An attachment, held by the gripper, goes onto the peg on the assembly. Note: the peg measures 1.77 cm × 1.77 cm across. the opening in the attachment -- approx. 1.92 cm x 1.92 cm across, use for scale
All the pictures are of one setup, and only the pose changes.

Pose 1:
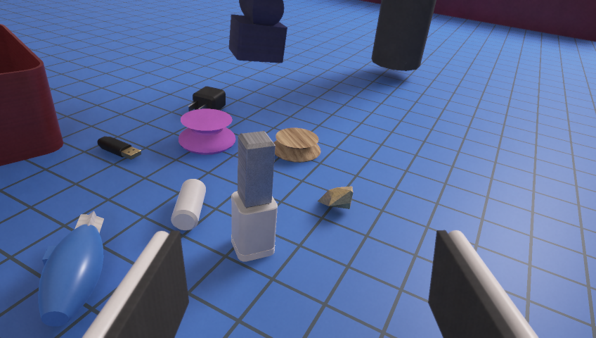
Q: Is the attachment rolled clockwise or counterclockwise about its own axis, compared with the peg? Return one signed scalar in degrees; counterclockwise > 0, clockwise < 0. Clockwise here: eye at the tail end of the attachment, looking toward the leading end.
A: -4.8

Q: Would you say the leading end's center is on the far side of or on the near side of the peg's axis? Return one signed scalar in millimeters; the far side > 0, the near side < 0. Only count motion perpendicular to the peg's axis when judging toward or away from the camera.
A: -11.6

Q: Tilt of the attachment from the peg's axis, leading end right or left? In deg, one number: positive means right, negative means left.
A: -3.9

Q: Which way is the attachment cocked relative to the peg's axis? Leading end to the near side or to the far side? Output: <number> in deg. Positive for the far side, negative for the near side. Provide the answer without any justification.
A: -3.4

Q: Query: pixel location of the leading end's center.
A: (255, 55)

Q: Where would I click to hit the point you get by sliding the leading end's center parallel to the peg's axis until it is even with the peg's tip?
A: (252, 147)

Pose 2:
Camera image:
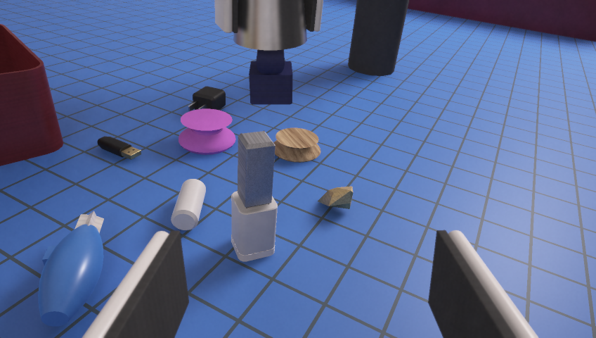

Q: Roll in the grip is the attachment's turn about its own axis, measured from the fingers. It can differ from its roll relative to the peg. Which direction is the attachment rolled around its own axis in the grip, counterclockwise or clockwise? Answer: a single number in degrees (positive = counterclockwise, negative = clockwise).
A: -20.6

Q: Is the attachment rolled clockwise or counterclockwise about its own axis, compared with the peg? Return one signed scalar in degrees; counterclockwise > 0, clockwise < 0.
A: -20.6

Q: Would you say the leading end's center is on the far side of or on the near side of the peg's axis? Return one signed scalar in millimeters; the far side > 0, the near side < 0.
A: +2.8

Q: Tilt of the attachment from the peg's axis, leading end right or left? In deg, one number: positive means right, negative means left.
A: +3.9

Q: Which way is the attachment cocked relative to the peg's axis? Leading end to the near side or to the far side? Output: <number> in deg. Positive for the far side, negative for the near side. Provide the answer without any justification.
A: +0.6

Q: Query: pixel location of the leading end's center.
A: (271, 96)

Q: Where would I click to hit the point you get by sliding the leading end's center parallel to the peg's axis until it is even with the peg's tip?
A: (269, 135)

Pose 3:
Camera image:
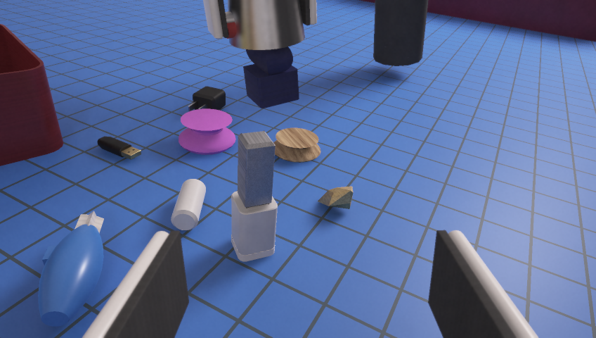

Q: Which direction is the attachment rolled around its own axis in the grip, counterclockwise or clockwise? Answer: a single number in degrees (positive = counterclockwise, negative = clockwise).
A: +5.6

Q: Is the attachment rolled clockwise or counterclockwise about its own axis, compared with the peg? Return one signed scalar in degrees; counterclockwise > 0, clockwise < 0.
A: +3.0

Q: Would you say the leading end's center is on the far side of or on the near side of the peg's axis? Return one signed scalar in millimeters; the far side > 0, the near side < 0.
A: -2.0

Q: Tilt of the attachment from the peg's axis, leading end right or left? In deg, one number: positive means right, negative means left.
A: +8.2

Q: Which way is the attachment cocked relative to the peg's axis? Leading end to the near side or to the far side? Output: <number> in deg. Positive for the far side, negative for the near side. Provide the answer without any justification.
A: +0.2

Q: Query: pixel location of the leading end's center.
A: (272, 97)

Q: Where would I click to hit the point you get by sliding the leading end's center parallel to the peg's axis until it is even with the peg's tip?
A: (270, 139)

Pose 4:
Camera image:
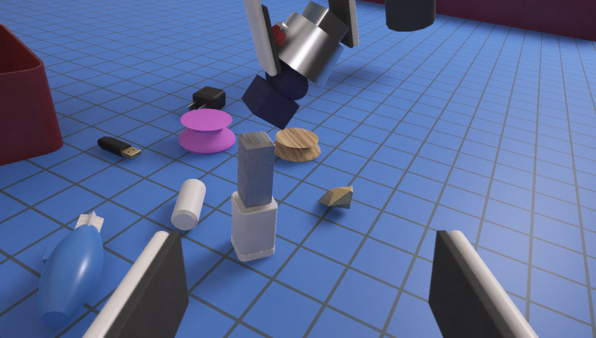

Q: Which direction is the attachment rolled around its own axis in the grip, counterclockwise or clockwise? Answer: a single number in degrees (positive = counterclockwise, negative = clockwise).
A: 0.0

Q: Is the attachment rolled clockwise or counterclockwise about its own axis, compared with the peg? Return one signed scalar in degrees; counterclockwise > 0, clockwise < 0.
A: -0.2

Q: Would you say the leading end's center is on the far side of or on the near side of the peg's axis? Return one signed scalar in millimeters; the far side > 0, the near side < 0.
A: +0.8

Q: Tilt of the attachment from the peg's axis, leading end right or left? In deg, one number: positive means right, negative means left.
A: -31.3

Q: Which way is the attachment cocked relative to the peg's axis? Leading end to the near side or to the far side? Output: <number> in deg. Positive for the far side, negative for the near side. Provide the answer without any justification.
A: -12.5

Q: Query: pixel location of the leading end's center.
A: (261, 114)

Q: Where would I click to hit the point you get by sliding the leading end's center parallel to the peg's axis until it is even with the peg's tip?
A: (261, 137)

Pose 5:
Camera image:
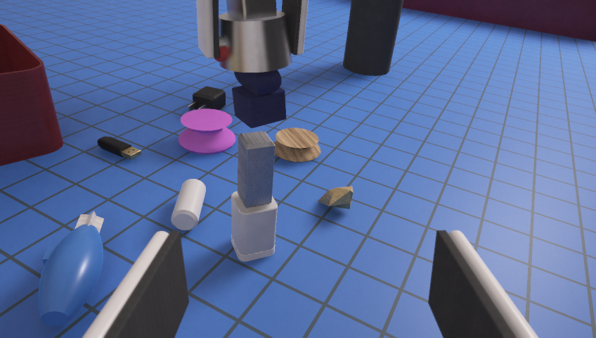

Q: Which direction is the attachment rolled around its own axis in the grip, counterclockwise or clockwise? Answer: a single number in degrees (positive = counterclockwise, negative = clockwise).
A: +7.6

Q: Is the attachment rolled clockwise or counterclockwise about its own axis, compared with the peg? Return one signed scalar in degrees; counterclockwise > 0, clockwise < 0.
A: +7.8

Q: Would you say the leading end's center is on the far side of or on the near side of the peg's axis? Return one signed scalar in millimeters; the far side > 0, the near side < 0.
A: +0.6

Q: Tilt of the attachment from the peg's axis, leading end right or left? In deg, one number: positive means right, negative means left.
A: +6.5

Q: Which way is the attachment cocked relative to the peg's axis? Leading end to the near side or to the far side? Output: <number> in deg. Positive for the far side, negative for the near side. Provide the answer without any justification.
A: -2.3

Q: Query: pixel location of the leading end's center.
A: (260, 117)

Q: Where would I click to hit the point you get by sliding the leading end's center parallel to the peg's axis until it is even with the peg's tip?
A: (259, 137)

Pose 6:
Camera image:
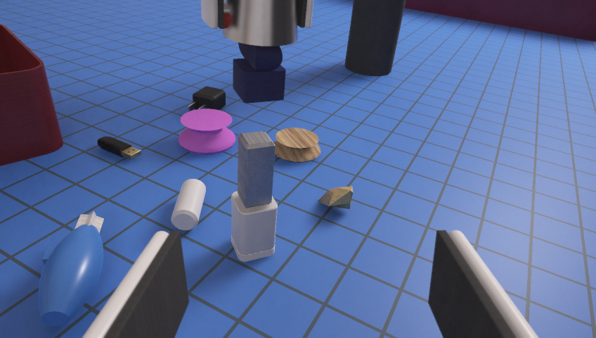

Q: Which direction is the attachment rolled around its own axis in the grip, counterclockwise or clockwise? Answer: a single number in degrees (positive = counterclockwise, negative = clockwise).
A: 0.0

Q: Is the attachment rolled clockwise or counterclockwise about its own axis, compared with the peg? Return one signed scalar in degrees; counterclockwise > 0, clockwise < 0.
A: 0.0

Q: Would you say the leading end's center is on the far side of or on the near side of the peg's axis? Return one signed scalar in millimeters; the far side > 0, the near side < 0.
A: 0.0

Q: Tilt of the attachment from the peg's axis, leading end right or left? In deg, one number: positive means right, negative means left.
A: 0.0

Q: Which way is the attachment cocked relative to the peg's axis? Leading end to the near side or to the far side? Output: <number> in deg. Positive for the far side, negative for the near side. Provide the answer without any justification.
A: 0.0

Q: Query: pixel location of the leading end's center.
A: (258, 93)

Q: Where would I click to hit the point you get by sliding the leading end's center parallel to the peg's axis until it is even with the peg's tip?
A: (256, 137)

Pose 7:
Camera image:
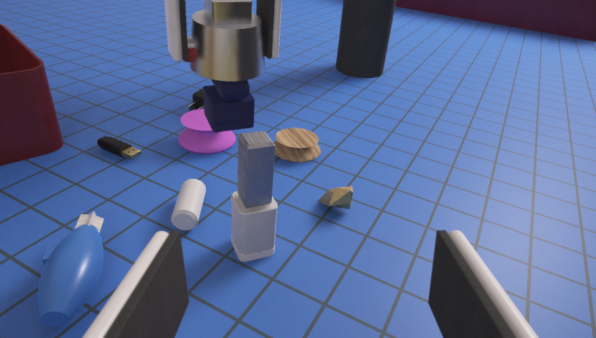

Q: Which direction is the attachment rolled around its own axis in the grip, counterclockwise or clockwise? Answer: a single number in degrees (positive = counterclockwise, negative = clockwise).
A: +0.1

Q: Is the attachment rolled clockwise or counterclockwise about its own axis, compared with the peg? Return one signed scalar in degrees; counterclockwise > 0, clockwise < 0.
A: 0.0

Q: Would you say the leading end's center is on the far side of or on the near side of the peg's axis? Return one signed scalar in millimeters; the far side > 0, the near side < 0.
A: -3.9

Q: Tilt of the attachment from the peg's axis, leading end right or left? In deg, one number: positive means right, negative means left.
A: +0.4

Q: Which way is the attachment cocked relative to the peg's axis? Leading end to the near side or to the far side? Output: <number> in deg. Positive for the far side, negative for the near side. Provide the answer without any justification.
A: +3.0

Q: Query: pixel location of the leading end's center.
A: (228, 120)

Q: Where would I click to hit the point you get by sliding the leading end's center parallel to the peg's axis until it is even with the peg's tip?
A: (228, 139)

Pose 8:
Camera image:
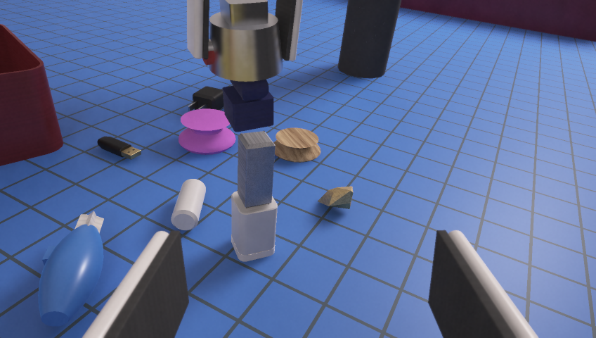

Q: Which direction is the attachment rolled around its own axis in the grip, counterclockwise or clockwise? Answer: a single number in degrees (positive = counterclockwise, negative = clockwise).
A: +0.3

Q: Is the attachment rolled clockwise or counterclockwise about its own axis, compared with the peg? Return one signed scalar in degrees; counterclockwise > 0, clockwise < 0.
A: 0.0

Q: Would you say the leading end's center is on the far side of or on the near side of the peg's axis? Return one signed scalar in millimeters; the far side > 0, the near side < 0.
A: -1.6

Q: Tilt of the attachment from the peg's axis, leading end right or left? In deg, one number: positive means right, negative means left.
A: +3.6

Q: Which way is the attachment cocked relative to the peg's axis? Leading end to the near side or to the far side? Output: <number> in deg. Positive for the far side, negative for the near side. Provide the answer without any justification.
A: +3.6

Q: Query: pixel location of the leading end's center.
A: (248, 119)

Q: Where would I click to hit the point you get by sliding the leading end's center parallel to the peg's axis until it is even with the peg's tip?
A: (248, 138)
